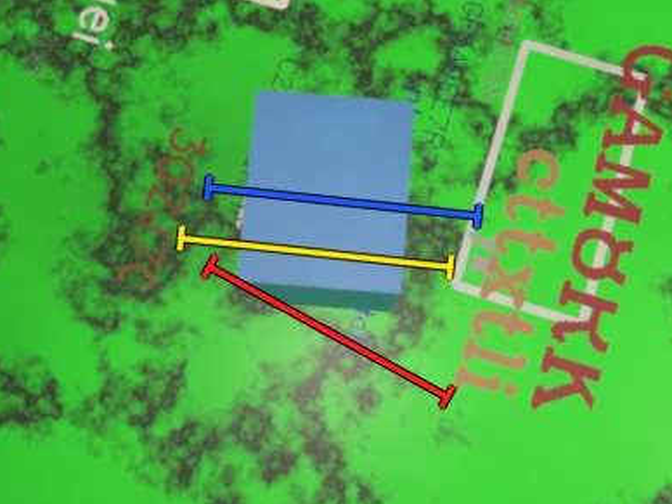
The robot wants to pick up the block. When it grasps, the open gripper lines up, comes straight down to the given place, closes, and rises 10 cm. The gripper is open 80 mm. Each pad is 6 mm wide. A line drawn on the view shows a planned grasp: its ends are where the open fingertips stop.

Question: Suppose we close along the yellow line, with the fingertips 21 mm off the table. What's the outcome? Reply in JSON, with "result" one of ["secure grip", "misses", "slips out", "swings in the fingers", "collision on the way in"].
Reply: {"result": "secure grip"}
